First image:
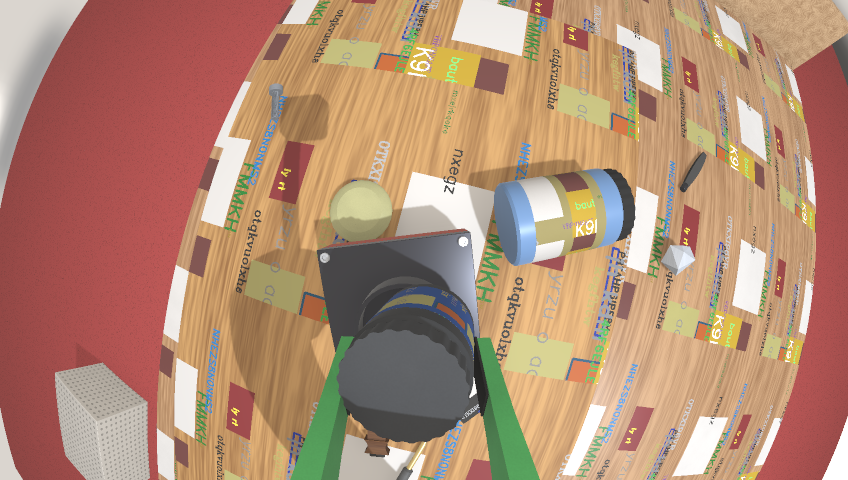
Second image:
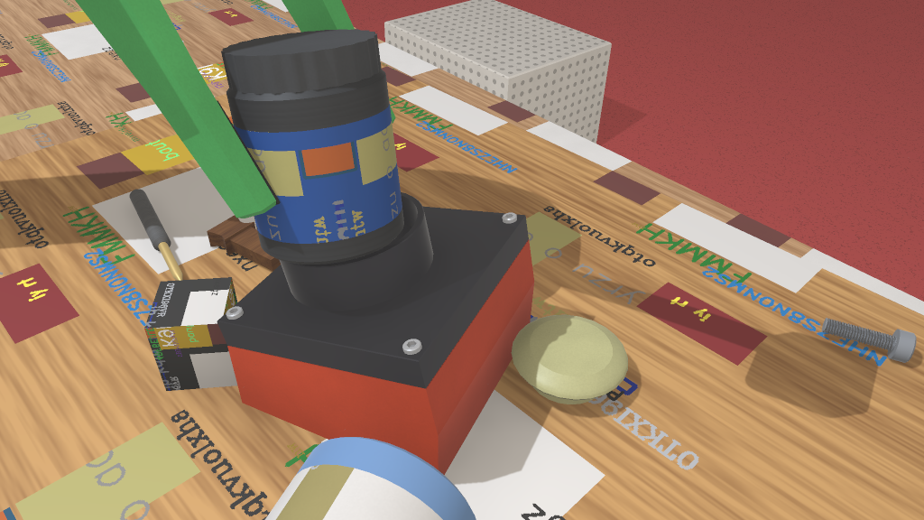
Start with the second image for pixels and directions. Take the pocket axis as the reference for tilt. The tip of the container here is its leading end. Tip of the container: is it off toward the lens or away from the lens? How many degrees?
Toward the lens, 5°
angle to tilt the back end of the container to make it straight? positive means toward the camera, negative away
+5°
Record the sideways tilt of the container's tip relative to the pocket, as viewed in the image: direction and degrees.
Left, 6°
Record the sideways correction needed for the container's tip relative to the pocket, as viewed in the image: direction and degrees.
Right, 6°
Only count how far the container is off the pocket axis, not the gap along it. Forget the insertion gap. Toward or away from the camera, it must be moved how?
Away from the camera
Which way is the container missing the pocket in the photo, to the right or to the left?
It's missing it to the left.
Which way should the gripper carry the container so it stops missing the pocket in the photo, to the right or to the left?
It should carry it to the right.
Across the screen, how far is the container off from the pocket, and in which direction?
7 mm to the left
